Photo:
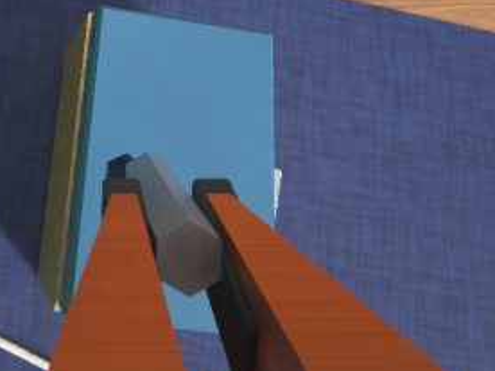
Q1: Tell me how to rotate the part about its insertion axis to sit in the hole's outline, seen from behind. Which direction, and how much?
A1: Clockwise, 8 degrees
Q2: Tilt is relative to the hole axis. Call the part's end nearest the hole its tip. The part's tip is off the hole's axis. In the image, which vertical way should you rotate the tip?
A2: Down
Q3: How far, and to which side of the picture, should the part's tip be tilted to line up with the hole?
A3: 8° to the left
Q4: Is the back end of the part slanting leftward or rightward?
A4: It slants leftward.
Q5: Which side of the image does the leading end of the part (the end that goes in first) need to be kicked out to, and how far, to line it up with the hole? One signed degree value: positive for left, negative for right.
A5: 8°
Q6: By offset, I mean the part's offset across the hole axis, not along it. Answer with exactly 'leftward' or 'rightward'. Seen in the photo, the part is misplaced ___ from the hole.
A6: leftward
